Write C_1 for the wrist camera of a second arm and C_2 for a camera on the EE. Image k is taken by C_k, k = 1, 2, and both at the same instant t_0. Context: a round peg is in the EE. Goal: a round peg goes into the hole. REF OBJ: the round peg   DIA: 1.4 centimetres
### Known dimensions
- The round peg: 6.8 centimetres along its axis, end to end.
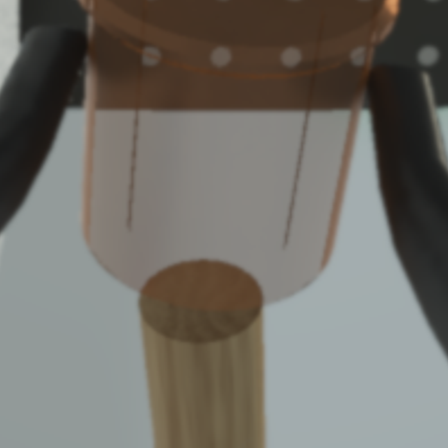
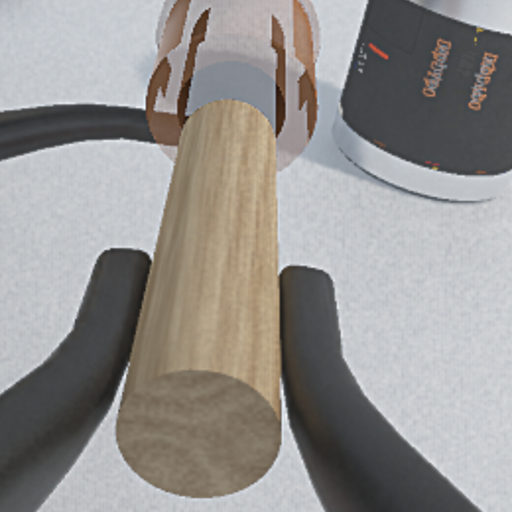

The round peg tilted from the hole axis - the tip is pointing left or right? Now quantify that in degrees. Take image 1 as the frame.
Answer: 7° left
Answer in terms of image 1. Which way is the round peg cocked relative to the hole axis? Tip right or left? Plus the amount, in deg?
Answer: 7° left
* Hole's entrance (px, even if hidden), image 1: (208, 225)
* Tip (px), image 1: (200, 299)
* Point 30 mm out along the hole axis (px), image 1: (186, 404)
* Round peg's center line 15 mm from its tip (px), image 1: (206, 386)
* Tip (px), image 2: (227, 145)
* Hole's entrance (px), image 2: (231, 111)
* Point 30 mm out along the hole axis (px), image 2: (220, 214)
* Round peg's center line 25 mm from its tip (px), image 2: (220, 218)
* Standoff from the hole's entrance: 1.13 cm
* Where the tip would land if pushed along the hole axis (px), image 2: (231, 110)
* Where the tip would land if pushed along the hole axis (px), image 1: (209, 225)
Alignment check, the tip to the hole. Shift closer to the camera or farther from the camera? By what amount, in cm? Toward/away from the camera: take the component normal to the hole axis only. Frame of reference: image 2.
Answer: 0.02 cm farther
